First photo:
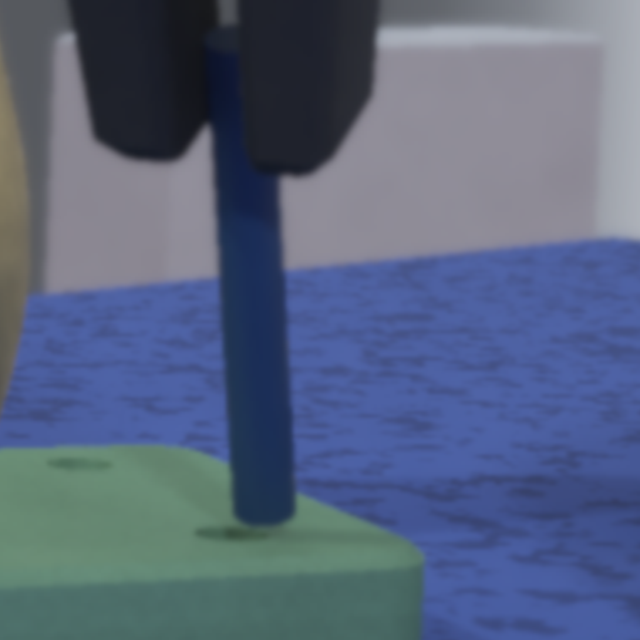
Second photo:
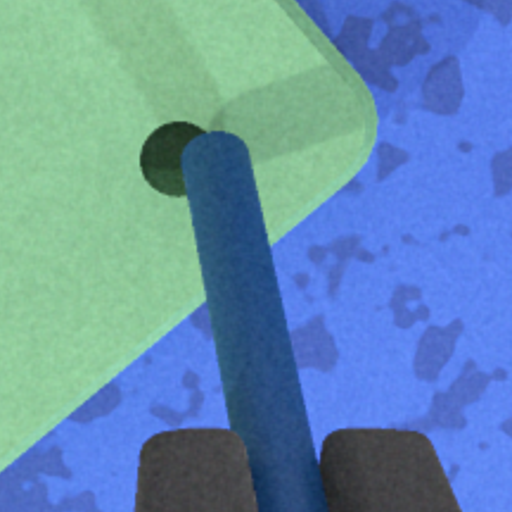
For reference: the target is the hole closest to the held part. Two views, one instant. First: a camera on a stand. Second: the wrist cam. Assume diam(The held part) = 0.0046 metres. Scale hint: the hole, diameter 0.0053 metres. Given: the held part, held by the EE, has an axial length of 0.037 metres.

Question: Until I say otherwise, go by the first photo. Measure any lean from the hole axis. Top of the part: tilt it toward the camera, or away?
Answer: Away
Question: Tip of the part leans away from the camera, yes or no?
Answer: Yes
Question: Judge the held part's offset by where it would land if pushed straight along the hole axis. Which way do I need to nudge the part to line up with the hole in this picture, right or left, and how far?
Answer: Left, 2.3 mm
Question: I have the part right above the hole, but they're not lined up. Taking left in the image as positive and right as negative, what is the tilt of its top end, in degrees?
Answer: 5°
